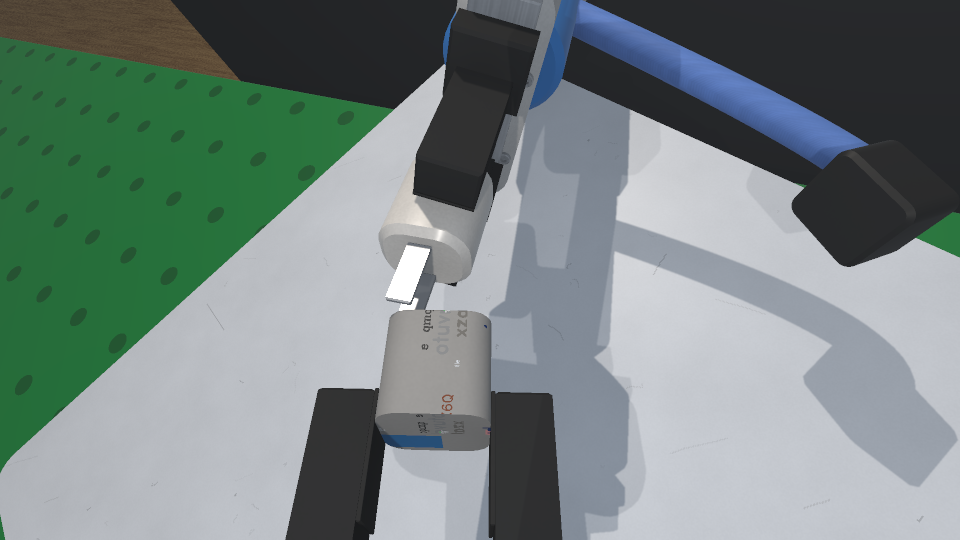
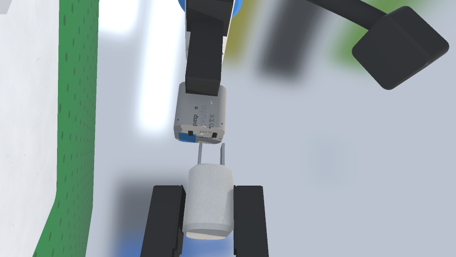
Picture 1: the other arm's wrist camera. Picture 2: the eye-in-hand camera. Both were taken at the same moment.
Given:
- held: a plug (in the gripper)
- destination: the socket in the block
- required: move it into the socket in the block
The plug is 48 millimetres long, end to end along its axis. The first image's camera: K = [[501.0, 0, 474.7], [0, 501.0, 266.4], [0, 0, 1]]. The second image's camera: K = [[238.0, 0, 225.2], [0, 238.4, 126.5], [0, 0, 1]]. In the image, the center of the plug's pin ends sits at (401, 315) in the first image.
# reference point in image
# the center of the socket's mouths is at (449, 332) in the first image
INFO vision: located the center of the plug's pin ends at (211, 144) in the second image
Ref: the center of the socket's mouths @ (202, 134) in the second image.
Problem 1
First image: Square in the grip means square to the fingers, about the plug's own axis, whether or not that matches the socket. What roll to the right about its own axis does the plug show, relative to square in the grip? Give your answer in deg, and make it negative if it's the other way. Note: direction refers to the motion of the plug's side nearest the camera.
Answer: -11
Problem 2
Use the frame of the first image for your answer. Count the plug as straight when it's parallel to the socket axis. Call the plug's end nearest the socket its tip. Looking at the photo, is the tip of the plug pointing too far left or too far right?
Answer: It's pointing too far left.
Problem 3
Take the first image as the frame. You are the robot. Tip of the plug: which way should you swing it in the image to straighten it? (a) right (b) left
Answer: a
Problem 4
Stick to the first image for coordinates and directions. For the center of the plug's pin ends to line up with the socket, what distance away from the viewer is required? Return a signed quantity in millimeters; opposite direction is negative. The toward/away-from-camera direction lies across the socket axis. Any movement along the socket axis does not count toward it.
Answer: 4.5
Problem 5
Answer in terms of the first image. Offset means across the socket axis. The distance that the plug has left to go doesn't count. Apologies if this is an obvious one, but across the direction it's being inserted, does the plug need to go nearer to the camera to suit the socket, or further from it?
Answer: further
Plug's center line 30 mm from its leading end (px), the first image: (435, 226)
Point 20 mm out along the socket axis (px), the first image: (453, 269)
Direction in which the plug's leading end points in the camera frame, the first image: [-0.24, 0.78, -0.57]
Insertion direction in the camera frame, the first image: [-0.02, 0.81, -0.59]
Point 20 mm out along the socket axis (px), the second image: (199, 171)
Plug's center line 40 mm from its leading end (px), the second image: (208, 215)
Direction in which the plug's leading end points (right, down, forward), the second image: [0.01, -0.81, 0.58]
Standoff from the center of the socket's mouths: 1.1 mm
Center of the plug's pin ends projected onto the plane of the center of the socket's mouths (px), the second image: (211, 142)
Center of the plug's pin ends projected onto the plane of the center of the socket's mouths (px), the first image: (401, 319)
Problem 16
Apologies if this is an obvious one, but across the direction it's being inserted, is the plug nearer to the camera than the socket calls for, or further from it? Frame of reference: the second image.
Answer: further
